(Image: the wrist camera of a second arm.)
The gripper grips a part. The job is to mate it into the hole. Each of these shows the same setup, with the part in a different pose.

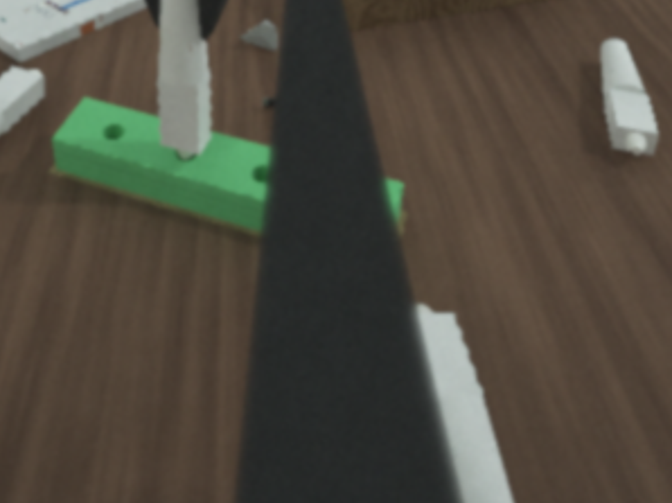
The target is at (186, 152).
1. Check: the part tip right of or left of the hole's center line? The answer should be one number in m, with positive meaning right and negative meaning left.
-0.0001
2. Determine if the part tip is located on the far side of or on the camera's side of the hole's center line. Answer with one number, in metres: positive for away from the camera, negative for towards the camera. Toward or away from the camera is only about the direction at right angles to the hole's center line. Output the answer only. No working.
-0.0019
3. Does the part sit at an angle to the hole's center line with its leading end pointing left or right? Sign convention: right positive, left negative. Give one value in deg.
-1

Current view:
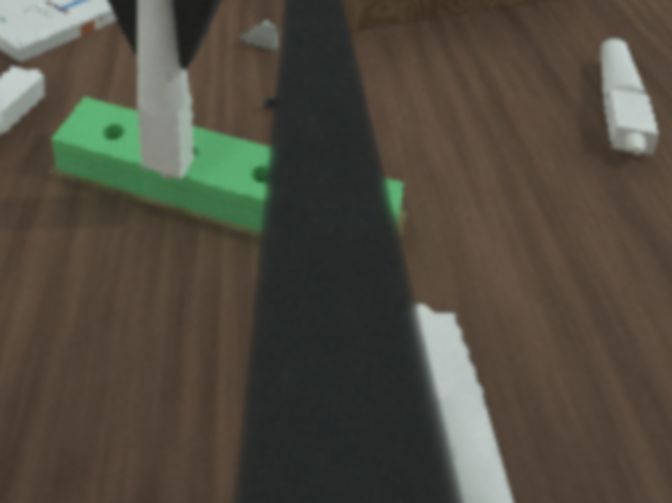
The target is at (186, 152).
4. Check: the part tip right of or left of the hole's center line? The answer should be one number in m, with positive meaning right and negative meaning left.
-0.0061
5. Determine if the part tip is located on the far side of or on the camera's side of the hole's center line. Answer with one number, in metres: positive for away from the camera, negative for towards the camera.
-0.0095
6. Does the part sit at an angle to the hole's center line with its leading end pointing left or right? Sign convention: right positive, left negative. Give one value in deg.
0

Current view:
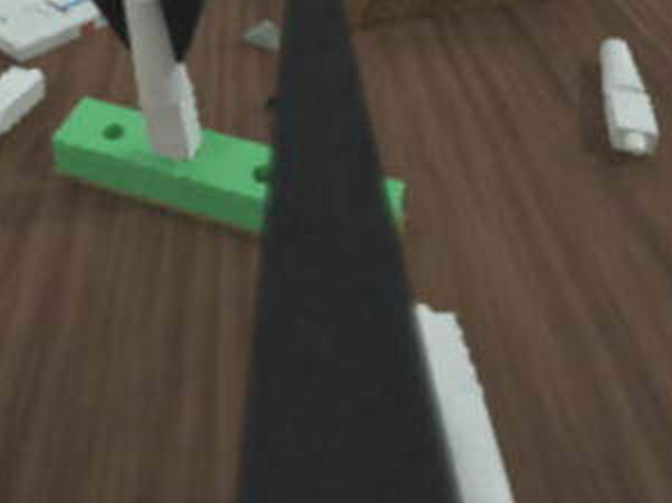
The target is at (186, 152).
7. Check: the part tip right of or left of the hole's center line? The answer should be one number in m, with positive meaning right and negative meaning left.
-0.0024
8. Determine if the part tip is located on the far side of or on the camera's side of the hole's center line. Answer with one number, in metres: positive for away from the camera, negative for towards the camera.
-0.0033
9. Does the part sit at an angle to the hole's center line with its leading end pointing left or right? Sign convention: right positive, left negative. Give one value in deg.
+6

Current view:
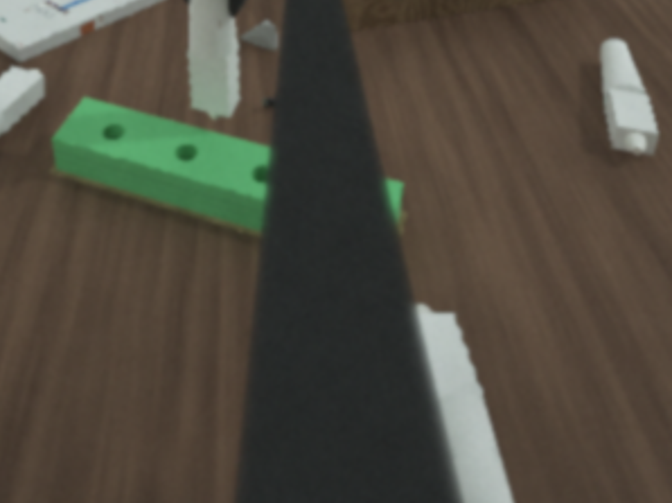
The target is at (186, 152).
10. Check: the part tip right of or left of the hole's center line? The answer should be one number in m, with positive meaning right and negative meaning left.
+0.0104
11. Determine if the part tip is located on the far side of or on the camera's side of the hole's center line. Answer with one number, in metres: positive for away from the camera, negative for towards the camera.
+0.0153
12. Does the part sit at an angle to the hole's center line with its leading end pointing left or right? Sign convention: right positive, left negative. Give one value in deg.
+1

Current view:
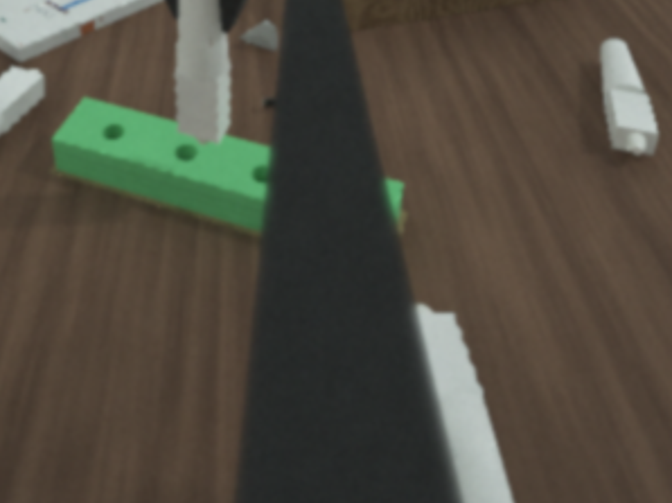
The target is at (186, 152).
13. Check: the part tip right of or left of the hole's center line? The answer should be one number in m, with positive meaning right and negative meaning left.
+0.0058
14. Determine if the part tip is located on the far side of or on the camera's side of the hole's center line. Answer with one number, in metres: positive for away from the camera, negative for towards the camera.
-0.0071
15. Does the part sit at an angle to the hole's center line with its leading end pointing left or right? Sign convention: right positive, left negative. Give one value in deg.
-1

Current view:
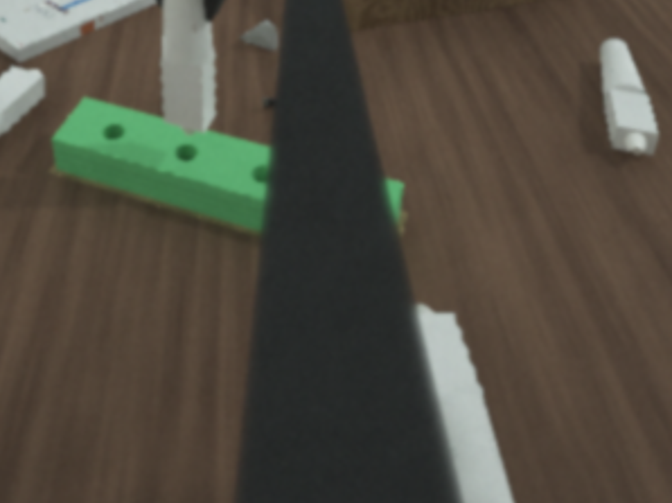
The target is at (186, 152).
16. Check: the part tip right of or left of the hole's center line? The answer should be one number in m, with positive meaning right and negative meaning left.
+0.0015
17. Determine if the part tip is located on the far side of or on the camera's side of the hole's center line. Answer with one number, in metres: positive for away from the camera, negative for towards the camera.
-0.0009
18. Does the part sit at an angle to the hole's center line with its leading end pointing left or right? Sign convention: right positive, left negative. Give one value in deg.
-1

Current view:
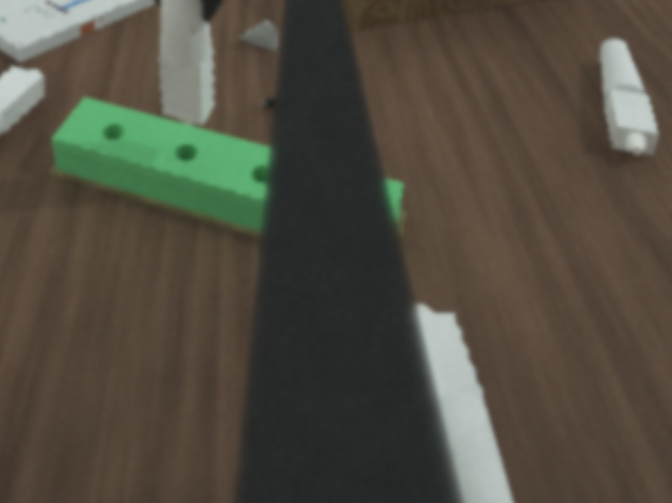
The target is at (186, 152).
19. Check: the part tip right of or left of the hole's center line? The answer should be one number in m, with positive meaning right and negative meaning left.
+0.0013
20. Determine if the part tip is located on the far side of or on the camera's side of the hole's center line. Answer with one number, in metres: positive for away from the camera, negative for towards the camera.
+0.0016
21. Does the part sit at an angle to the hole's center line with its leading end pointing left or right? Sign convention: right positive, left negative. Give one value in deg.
0

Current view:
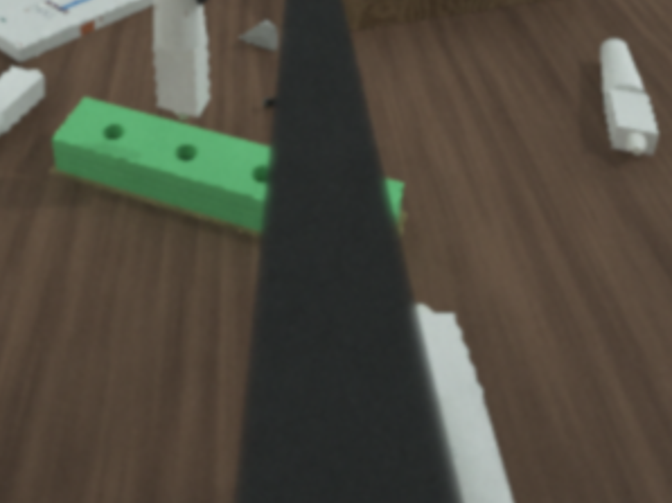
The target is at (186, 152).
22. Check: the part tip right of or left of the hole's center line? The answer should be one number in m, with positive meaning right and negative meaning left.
0.0000
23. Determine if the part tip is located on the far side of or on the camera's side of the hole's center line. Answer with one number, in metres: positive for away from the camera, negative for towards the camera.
0.0000
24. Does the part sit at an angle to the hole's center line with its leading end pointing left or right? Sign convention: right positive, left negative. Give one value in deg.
0
